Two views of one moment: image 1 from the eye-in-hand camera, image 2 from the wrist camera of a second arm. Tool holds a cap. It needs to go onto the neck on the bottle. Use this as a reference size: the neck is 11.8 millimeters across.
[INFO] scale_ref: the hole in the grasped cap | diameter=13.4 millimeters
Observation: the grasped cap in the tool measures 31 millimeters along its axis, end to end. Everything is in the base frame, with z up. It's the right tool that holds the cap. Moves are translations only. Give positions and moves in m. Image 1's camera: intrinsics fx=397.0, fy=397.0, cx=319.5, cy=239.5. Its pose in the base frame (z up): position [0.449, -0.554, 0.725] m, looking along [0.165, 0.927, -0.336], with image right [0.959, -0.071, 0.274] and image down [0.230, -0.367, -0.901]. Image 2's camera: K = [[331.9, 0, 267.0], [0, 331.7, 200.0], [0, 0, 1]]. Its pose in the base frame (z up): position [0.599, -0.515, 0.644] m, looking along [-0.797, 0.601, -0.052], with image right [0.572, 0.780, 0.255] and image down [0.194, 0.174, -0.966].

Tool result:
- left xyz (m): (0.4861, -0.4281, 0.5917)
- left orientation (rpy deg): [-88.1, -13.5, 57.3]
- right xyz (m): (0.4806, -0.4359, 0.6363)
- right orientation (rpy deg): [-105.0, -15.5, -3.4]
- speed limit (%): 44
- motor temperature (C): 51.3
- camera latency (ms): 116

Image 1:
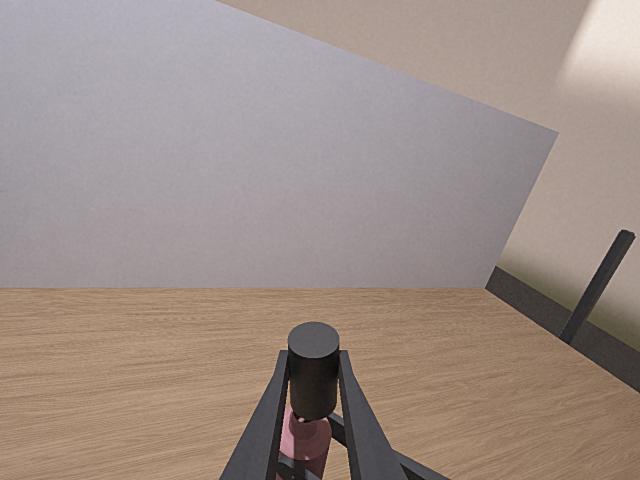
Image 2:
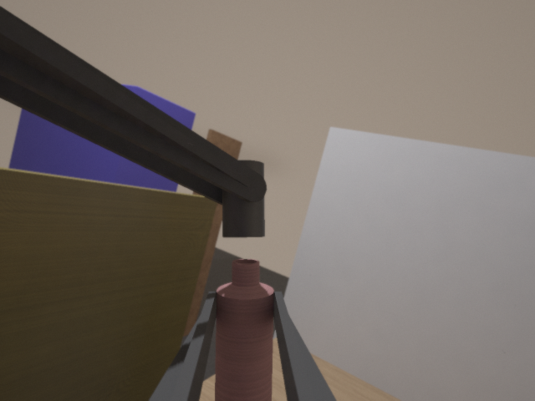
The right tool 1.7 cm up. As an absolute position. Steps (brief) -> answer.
Now at (0.4806, -0.4359, 0.6363)
Move by (0.0000, 0.0000, 0.0170)
x: 0.4806 + 0.0000 = 0.4806
y: -0.4359 + 0.0000 = -0.4359
z: 0.6363 + 0.0170 = 0.6533
=> (0.4806, -0.4359, 0.6533)

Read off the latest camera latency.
116 ms
